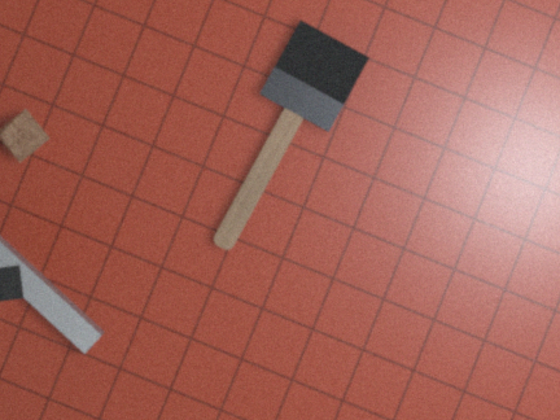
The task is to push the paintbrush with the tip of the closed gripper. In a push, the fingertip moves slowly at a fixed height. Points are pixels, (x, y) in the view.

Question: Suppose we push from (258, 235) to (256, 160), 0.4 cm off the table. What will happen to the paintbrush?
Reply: It slides, and turns clockwise by about 15° (seen from above).
